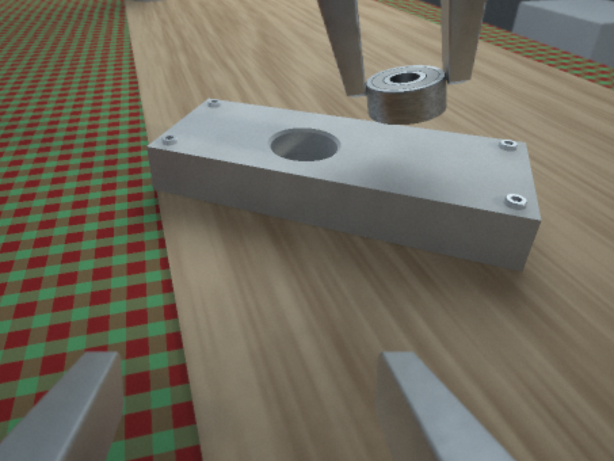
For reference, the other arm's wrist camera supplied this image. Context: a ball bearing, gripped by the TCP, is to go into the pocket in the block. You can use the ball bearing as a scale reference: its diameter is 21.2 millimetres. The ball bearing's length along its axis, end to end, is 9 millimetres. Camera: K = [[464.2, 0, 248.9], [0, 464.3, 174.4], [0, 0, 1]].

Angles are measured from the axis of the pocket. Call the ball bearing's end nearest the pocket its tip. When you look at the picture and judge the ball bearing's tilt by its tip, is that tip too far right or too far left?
The tip is too far right.

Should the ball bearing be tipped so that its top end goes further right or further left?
right

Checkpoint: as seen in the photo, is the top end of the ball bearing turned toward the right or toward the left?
left

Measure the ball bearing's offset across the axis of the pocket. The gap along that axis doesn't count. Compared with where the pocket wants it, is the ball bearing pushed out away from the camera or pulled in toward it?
Pulled in

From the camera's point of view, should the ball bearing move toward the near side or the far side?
Toward the far side.

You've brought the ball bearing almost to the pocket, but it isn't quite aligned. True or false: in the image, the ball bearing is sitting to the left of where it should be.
False
